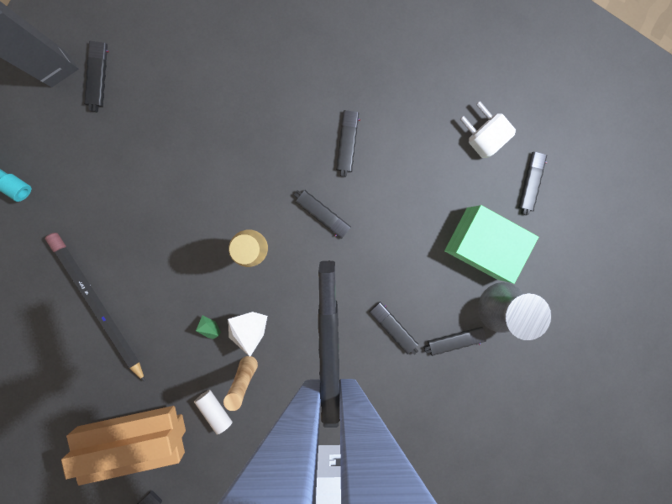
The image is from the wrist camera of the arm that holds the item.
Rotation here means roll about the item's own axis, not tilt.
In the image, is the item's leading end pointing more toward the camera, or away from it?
away
